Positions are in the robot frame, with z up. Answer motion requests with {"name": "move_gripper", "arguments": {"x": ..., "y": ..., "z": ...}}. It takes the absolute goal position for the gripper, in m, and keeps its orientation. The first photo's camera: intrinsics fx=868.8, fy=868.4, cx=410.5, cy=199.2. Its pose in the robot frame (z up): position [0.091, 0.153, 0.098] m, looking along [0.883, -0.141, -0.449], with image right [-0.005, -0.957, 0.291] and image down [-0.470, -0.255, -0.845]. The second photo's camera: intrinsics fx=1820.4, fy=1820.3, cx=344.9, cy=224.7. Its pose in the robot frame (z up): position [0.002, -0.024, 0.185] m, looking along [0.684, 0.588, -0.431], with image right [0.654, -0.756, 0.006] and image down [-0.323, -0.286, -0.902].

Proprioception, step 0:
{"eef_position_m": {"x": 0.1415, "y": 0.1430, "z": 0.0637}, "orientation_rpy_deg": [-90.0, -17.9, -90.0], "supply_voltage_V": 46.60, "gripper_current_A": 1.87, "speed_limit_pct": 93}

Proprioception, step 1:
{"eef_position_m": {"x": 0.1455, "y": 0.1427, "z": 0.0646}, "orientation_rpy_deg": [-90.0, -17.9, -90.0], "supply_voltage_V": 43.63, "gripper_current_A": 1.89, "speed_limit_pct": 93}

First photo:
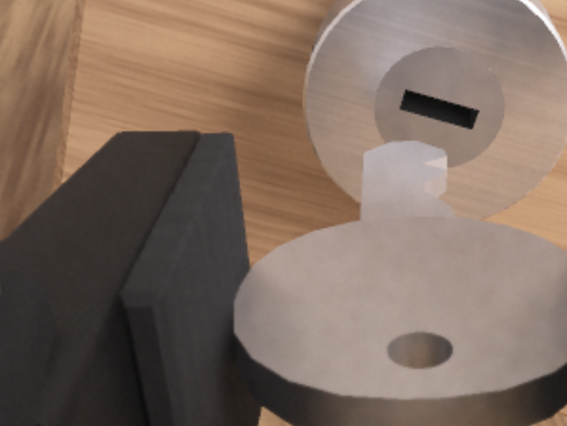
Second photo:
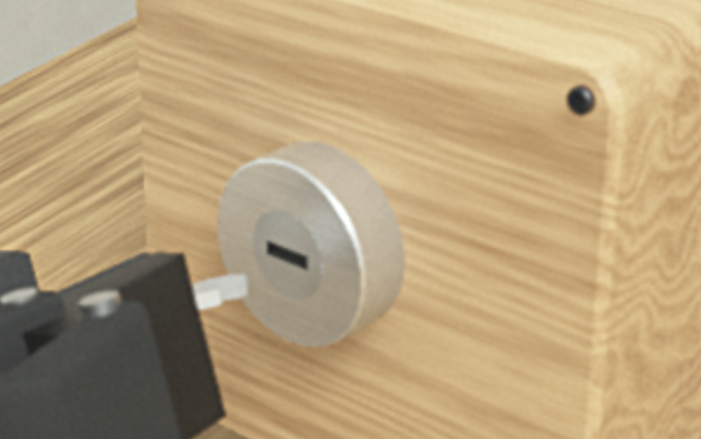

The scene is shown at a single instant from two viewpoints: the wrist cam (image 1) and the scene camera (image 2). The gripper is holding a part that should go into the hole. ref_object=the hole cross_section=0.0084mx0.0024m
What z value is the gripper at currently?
0.0646 m
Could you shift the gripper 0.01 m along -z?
{"name": "move_gripper", "arguments": {"x": 0.1455, "y": 0.1427, "z": 0.0546}}
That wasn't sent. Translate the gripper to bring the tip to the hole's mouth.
{"name": "move_gripper", "arguments": {"x": 0.1522, "y": 0.1397, "z": 0.0674}}
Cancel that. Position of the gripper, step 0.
{"x": 0.1415, "y": 0.1430, "z": 0.0637}
